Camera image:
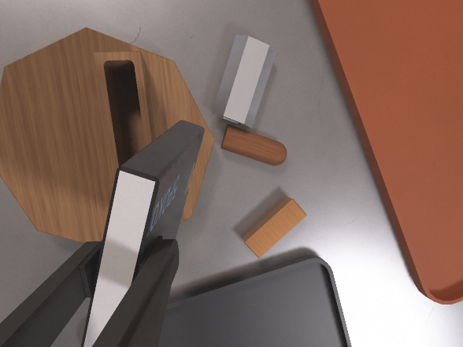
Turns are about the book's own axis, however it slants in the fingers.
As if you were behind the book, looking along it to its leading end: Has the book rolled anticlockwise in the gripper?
no
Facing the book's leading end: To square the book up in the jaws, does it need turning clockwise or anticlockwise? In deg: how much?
clockwise, 20 degrees
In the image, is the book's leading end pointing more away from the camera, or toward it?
away
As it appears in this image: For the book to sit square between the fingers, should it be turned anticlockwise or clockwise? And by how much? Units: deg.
anticlockwise, 20 degrees
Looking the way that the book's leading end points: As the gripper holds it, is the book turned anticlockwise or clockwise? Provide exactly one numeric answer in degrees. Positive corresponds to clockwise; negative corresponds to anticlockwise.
20
